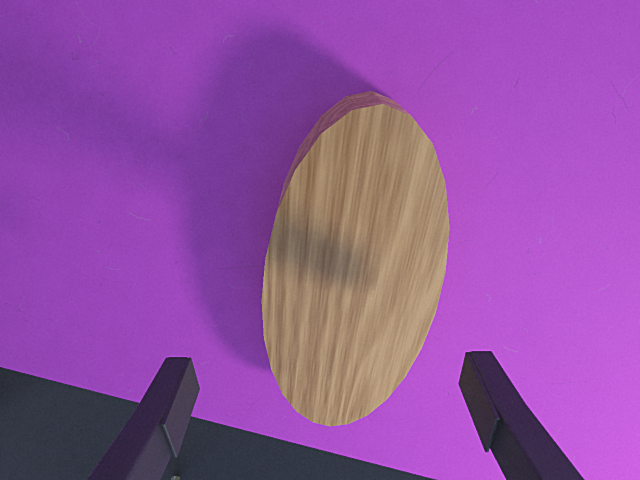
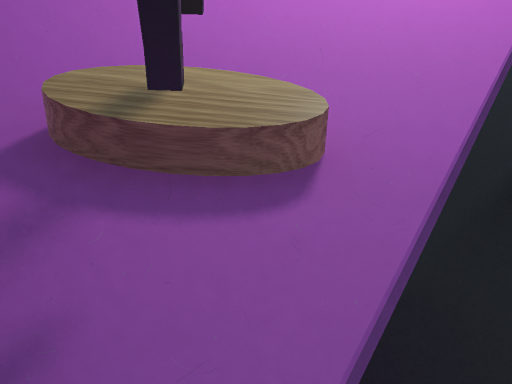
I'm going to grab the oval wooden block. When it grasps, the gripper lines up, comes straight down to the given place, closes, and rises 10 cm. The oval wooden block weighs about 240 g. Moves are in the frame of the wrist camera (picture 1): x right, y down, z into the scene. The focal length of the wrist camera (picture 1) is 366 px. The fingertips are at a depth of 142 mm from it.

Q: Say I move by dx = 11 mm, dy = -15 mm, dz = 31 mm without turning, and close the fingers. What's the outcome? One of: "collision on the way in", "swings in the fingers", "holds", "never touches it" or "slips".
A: never touches it

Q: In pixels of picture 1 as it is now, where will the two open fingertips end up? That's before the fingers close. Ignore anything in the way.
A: [240, 317] and [459, 313]

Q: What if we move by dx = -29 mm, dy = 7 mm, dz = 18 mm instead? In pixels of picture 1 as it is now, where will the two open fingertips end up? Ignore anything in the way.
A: [144, 372] and [378, 368]

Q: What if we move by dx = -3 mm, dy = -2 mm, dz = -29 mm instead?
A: [153, 400] and [486, 394]

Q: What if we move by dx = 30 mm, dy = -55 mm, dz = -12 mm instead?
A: [270, 231] and [560, 223]

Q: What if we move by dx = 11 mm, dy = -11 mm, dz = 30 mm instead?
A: [240, 326] and [459, 322]
